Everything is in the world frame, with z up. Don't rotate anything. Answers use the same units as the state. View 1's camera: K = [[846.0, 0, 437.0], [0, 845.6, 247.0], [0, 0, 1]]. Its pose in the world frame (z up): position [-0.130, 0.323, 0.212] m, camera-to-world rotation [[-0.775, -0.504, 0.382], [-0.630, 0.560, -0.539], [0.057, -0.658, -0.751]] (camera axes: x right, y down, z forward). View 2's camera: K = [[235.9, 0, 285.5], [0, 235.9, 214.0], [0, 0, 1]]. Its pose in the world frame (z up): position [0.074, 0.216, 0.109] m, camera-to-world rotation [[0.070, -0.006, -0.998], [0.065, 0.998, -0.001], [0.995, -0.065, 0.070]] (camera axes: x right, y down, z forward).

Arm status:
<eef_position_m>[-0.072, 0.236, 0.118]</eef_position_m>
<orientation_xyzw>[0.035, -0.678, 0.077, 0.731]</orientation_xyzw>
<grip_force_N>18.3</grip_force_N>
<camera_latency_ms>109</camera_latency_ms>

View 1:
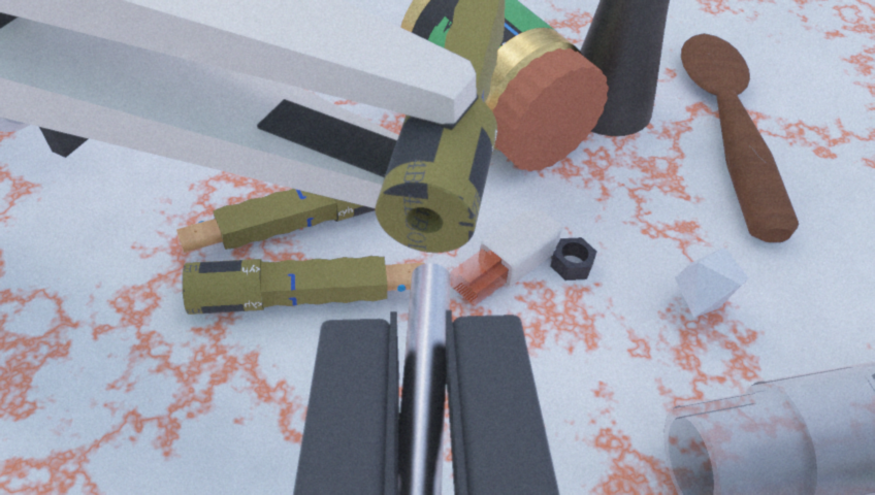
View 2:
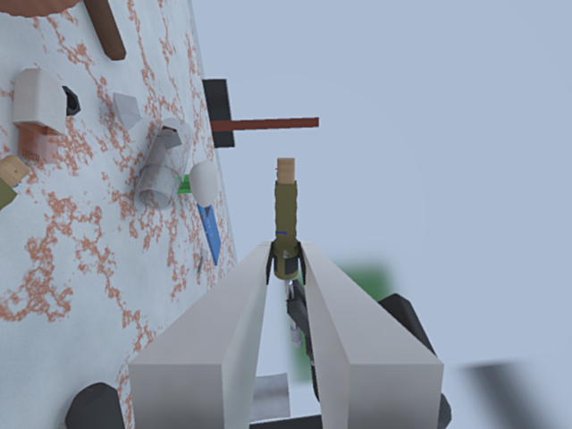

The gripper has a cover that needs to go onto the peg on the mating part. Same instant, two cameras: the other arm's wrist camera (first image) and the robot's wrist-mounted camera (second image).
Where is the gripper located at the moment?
[-0.072, 0.236, 0.118]

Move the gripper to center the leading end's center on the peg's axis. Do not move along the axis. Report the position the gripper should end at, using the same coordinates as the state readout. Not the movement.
[-0.073, 0.235, 0.118]
